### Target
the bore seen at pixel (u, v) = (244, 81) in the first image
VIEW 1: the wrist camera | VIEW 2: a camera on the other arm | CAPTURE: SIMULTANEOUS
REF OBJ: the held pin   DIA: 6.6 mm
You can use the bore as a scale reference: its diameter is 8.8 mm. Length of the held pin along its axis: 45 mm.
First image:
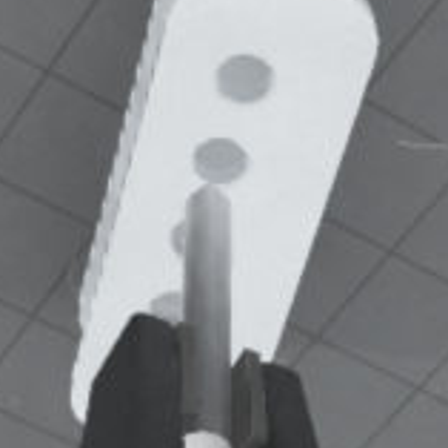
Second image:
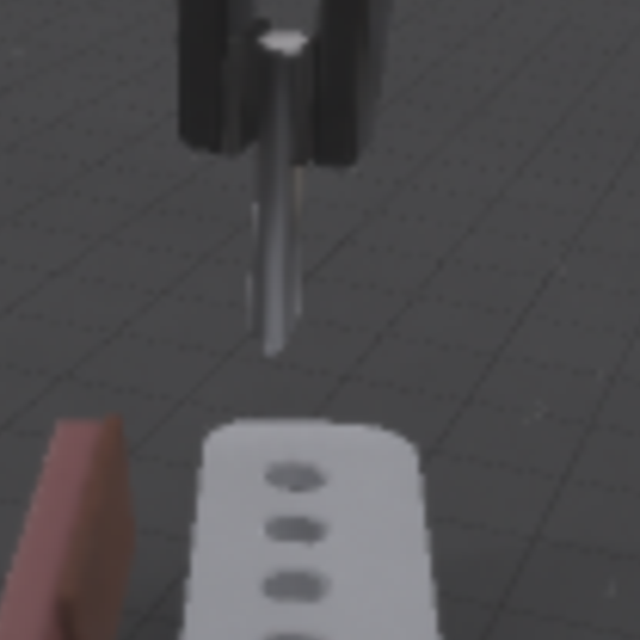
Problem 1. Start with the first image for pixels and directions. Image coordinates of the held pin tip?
[208, 188]
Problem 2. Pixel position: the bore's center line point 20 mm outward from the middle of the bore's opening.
[249, 156]
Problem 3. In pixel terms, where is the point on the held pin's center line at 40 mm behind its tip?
[203, 415]
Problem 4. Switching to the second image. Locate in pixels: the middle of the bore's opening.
[295, 475]
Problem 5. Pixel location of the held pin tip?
[271, 350]
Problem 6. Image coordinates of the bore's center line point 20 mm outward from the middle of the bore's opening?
[303, 349]
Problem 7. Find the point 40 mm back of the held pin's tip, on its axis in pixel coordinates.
[285, 79]
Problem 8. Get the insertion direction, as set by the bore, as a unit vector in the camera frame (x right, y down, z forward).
[-0.09, 0.92, 0.38]
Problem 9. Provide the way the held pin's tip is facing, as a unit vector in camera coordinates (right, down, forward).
[-0.09, 0.88, 0.47]
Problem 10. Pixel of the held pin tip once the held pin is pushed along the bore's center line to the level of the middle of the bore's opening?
[262, 490]
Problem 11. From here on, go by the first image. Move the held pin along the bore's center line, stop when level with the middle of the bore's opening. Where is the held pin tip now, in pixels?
[206, 103]
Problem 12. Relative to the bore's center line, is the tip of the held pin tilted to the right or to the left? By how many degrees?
right, 2 degrees
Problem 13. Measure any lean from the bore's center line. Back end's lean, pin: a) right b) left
b
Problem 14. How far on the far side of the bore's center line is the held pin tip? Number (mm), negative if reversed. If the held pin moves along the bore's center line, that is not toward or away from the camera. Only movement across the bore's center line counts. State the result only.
3.7
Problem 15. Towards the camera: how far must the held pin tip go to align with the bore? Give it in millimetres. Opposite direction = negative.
3.7
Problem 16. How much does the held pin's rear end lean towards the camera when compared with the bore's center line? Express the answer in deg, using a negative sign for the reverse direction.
-5
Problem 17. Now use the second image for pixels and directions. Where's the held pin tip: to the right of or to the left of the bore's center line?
left
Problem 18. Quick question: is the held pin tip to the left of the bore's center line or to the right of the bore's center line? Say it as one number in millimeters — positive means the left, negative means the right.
4.6
